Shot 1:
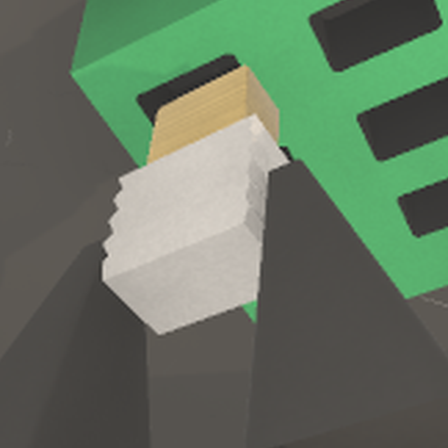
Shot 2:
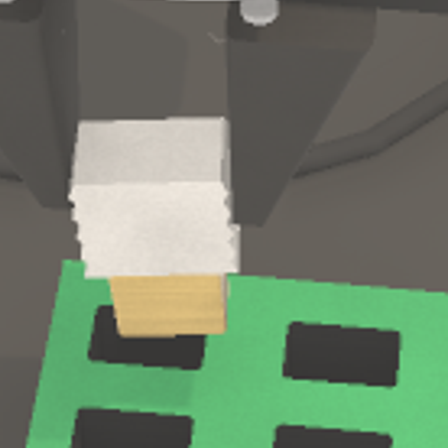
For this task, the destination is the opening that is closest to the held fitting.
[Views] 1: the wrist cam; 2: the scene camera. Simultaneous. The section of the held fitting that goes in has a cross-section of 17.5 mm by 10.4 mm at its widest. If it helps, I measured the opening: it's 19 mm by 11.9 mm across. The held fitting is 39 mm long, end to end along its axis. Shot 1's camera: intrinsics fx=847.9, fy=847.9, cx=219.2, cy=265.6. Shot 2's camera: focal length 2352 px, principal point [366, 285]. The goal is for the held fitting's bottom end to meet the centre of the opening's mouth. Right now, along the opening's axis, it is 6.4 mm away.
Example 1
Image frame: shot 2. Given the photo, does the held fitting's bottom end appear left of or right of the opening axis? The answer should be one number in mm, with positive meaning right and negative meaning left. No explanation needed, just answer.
4.4

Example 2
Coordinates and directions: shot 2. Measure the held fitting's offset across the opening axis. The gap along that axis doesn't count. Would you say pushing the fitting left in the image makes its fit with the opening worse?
No

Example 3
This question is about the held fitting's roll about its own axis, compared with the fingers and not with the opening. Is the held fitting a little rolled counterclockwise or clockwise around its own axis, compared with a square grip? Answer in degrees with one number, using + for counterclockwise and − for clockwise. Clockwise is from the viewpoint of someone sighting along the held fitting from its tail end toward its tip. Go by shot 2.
4.8

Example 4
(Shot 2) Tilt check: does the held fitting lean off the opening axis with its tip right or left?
right

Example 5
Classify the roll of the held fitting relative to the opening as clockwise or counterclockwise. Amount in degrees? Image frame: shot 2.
4.8 deg counterclockwise

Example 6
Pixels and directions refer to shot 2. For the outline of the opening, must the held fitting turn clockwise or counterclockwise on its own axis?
clockwise
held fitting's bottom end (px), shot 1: [218, 108]
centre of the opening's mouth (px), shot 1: [198, 101]
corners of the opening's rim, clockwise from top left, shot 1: [133, 97], [232, 51], [263, 105], [168, 147]
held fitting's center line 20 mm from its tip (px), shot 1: [209, 189]
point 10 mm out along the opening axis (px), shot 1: [197, 135]
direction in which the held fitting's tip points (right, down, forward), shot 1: [0.07, -0.72, 0.69]
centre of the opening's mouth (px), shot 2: [148, 337]
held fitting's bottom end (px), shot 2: [174, 311]
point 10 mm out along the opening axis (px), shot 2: [147, 300]
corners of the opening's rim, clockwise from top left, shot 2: [96, 304], [210, 314], [201, 371], [86, 361]
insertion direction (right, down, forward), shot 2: [-0.04, 0.62, 0.78]
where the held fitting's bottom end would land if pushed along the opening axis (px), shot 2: [175, 335]
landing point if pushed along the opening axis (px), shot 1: [218, 87]

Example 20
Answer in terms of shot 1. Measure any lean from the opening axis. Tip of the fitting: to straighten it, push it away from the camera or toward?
Away

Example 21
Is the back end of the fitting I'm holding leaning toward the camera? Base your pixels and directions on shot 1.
No.

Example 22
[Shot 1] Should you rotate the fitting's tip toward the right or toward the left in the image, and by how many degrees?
Toward the left, 4.1°
